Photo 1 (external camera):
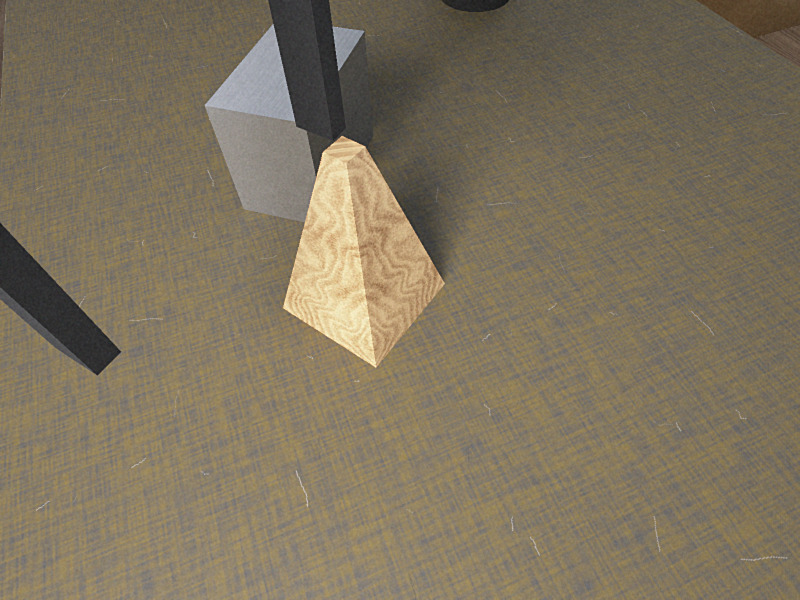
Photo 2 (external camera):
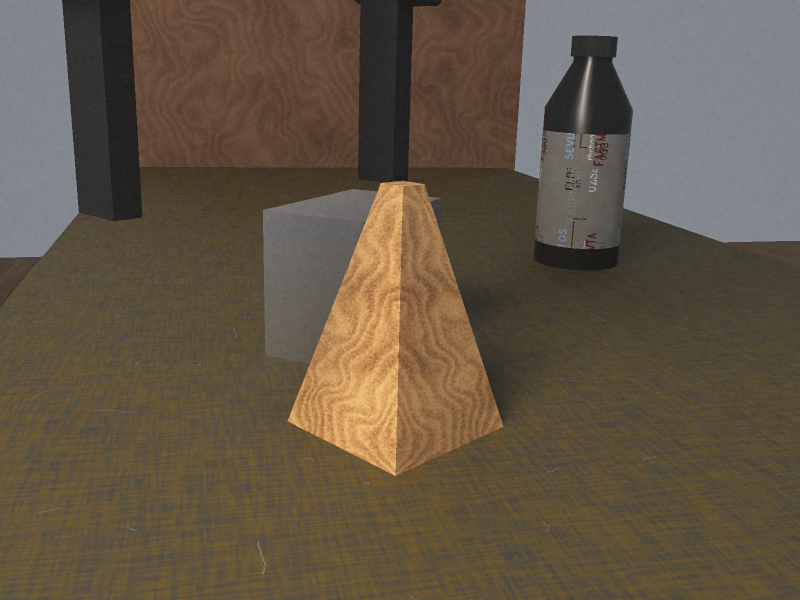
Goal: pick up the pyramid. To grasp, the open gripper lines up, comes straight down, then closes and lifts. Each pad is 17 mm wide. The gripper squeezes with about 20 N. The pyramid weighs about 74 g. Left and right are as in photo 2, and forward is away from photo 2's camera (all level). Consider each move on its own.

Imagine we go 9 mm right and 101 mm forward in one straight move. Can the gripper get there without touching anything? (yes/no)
yes

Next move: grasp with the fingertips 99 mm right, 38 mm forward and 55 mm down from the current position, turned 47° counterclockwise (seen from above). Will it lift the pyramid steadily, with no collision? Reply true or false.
false

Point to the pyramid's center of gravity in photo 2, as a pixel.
(397, 355)

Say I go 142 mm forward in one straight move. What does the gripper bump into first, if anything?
Nothing

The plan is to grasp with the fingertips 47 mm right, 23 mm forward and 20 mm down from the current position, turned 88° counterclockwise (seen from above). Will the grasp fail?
No.

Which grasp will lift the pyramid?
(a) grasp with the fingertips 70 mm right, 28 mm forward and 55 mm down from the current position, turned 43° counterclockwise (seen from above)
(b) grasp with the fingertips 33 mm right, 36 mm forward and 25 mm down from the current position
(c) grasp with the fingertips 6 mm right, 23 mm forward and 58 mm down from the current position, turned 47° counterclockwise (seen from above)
(b)

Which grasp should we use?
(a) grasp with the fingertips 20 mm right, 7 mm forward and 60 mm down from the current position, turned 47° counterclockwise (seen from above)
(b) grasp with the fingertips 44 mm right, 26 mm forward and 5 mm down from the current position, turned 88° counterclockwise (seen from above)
(b)

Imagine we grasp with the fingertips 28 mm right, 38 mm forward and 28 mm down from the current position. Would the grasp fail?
No.

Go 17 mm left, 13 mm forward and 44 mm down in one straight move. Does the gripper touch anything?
No
